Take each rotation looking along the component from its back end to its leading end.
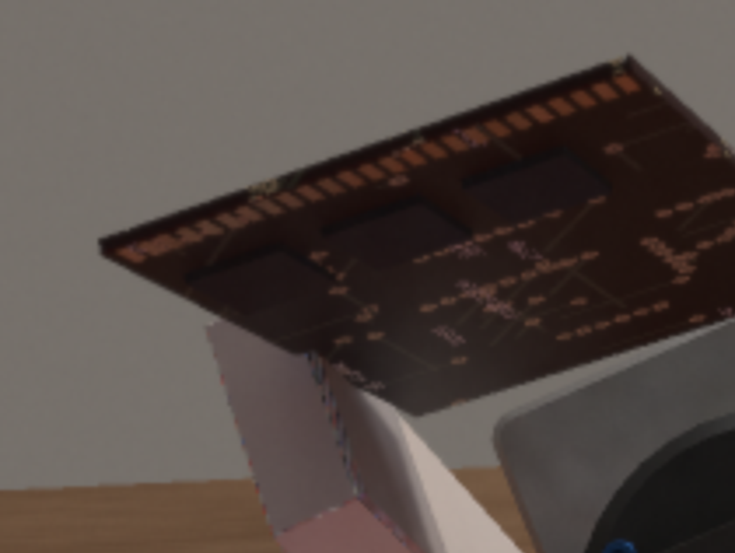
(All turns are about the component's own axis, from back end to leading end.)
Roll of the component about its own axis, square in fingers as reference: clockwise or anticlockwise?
anticlockwise

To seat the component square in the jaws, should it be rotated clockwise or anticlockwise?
clockwise
